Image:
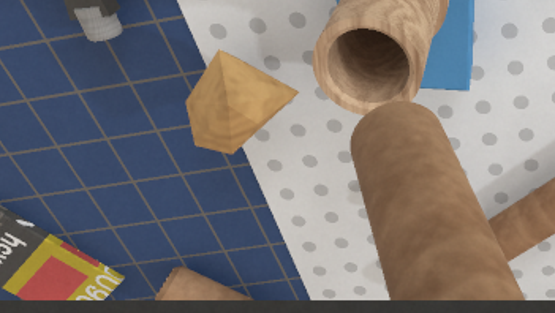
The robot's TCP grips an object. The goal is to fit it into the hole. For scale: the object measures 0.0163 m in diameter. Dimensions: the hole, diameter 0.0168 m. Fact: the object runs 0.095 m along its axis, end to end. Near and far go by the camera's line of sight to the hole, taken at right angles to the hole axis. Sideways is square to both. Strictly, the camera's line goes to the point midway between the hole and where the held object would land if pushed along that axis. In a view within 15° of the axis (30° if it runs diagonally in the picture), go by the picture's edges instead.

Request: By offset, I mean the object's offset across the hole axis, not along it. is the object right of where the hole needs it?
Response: yes
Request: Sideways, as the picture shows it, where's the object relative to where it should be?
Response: Too far right
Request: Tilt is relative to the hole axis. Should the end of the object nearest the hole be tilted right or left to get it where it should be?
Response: right
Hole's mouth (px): [367, 69]
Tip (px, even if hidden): [395, 136]
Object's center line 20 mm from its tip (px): [421, 205]
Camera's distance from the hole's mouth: 14.6 cm
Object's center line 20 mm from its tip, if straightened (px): [376, 207]
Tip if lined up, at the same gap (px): [342, 133]
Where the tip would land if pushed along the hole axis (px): [413, 71]
